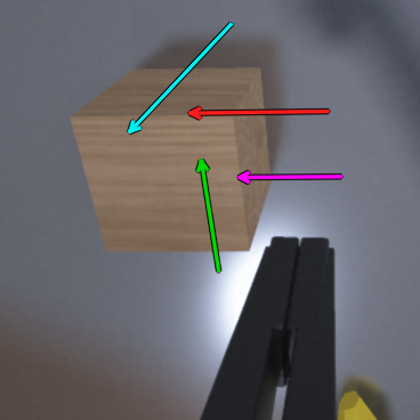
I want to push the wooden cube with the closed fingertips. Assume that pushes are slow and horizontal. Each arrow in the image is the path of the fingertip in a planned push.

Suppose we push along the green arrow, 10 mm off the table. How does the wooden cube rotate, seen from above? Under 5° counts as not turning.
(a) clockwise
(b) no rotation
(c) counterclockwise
b

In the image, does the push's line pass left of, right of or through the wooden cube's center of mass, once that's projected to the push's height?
Through it

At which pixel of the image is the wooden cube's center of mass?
[187, 154]
